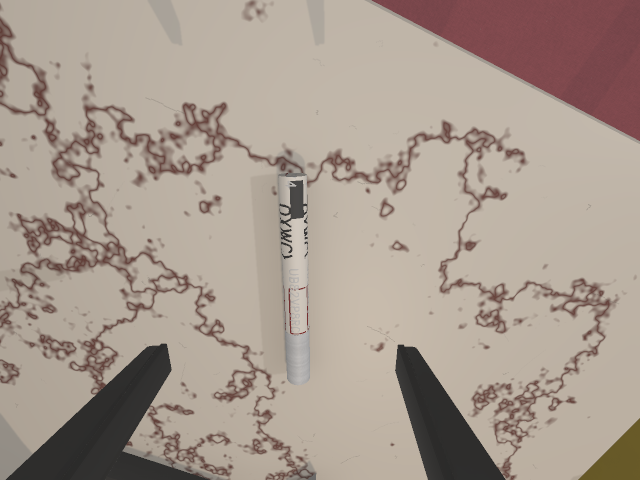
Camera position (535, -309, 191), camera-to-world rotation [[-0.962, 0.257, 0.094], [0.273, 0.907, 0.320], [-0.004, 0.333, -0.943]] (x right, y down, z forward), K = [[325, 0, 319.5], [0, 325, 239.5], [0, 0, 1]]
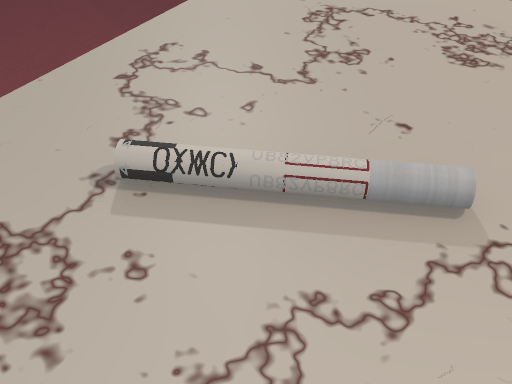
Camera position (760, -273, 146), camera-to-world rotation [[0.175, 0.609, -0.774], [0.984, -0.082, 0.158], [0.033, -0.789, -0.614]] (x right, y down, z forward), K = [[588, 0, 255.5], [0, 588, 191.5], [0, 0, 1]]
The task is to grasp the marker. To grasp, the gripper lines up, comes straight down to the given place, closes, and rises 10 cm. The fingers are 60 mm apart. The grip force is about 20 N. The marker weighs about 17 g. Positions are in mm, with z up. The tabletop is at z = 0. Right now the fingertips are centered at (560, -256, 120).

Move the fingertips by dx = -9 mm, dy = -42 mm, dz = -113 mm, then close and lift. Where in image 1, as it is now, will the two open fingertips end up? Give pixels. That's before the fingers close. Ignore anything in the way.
(243, 153) and (352, 153)

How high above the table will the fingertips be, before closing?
7 mm

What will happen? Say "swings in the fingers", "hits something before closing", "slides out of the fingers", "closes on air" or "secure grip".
closes on air

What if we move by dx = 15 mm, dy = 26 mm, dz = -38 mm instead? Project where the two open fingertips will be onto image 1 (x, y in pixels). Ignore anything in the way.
(203, 352) and (351, 353)

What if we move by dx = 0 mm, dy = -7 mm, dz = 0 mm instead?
(159, 335) and (390, 336)

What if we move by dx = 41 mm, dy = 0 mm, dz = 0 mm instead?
(34, 389) and (250, 390)

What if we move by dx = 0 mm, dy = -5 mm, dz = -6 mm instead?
(171, 328) and (388, 329)

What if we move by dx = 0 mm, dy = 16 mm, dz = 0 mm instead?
(193, 401) and (407, 402)

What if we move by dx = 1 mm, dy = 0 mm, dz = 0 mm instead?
(167, 356) and (393, 357)

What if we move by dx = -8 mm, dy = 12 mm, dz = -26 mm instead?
(237, 330) and (409, 331)
